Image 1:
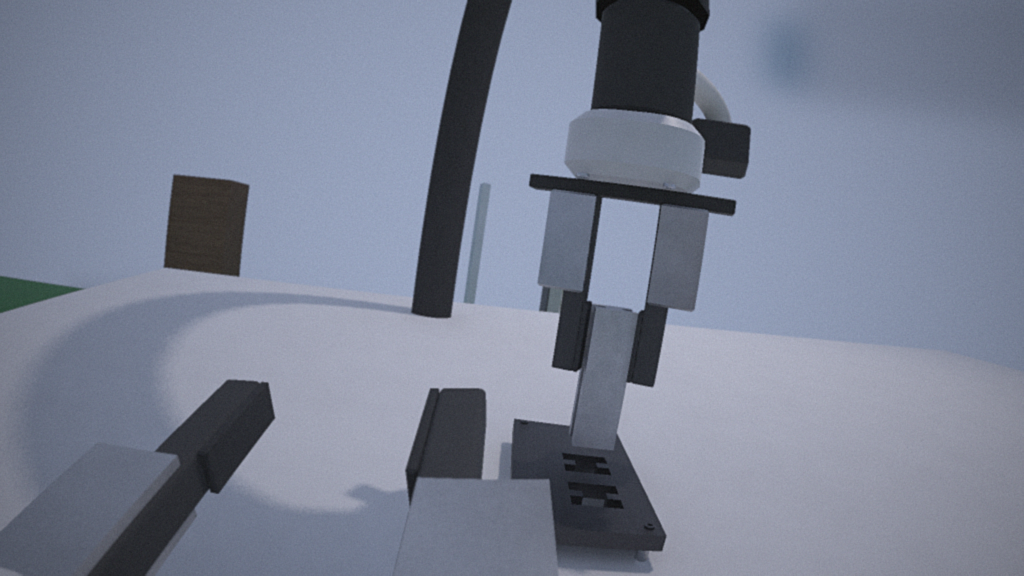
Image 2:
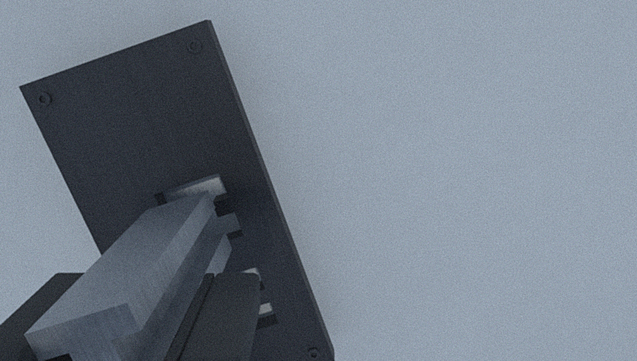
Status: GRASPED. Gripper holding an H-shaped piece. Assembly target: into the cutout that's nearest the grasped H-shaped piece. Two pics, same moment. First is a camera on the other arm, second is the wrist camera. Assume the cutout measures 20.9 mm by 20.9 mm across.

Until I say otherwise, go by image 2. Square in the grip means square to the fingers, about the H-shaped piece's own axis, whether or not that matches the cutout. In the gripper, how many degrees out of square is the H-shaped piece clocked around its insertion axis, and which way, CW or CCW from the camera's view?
18.4° CCW
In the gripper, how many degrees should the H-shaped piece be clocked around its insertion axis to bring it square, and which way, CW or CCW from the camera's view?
18.4° CW
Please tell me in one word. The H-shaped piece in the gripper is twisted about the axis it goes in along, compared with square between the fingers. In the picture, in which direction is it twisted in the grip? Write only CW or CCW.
CCW
